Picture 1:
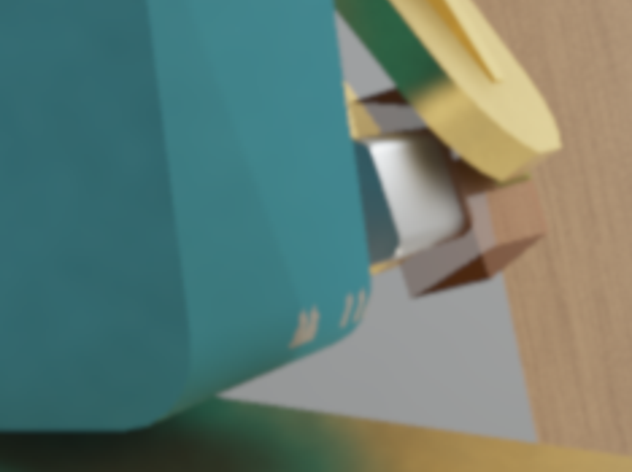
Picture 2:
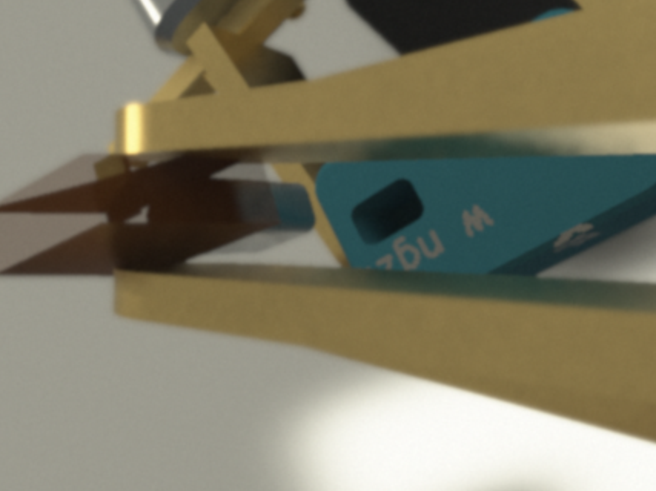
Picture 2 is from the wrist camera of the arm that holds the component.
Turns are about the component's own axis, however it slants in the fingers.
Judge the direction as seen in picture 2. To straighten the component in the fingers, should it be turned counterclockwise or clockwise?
Clockwise
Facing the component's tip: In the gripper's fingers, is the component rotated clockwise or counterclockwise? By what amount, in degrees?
Clockwise, 20 deg
